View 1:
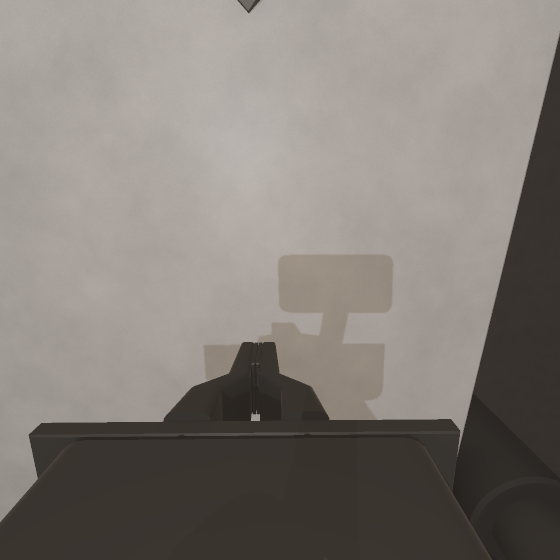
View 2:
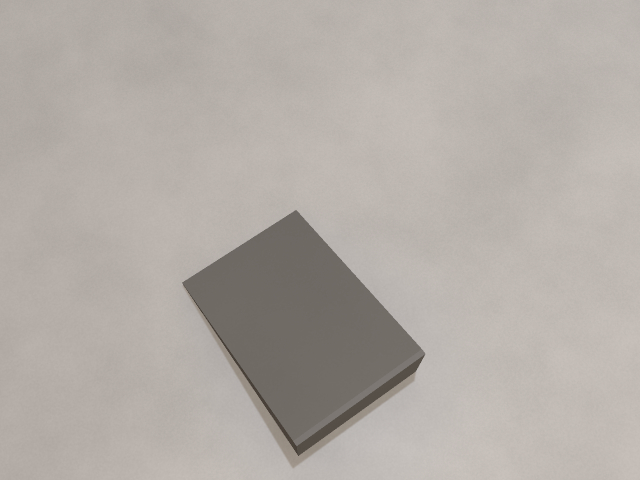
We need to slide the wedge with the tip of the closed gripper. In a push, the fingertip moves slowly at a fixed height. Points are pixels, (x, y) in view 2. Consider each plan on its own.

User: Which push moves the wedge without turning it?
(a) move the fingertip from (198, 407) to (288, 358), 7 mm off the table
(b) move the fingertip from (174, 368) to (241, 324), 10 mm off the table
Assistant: (a)

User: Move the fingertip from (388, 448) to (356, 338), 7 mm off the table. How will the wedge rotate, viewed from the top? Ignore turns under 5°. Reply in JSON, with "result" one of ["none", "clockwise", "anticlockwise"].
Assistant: {"result": "anticlockwise"}

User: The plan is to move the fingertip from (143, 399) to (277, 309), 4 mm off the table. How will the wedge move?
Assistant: It slides, and turns clockwise by about 40° (seen from above).

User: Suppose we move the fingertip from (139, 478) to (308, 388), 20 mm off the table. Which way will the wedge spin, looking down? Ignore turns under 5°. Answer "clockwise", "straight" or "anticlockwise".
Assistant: anticlockwise

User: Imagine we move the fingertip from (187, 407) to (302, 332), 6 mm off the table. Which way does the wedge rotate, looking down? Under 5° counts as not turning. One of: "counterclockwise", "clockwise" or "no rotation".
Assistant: clockwise
